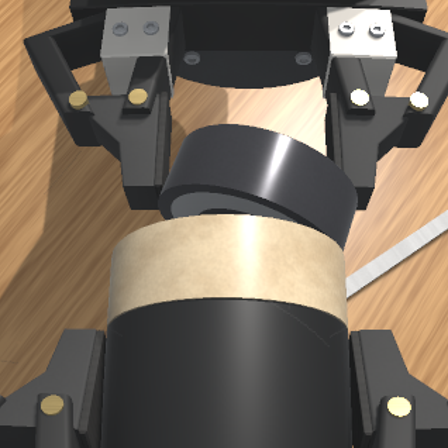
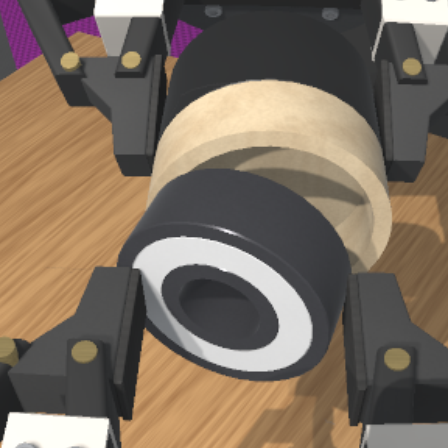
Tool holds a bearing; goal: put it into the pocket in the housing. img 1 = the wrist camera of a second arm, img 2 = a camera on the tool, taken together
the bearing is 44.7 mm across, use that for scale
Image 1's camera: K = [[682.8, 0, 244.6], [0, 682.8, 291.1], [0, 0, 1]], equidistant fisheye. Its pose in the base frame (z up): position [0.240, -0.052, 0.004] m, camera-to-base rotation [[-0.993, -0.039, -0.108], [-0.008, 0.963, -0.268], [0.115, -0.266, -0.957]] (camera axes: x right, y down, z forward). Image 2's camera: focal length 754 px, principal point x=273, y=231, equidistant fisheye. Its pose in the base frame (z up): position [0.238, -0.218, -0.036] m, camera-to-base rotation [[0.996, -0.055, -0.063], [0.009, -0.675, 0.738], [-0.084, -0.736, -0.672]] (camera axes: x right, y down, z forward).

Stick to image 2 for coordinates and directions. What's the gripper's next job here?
Swing the bearing's rear end 18.5 deg right, pivoting on its leading end. Shift the bearing 4.4 mm right. Then guide it straight in.

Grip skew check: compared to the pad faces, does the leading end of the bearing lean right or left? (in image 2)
Right
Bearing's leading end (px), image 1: x=247, y=235
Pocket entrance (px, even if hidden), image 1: x=228, y=264
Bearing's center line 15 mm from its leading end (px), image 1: x=267, y=180
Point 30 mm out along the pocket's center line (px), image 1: x=229, y=150
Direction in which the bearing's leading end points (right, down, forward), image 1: [-0.32, 0.90, -0.29]
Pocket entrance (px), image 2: x=268, y=228
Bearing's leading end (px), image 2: x=246, y=254
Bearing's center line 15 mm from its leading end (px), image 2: x=220, y=307
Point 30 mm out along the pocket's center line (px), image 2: x=267, y=343
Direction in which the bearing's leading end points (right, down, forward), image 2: [0.32, -0.66, 0.68]
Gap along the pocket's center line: 7.4 mm
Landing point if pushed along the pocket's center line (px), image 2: x=247, y=228
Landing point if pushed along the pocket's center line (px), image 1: x=247, y=264

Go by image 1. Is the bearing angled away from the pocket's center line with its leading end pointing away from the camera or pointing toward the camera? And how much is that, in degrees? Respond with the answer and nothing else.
Away, 1.4 deg
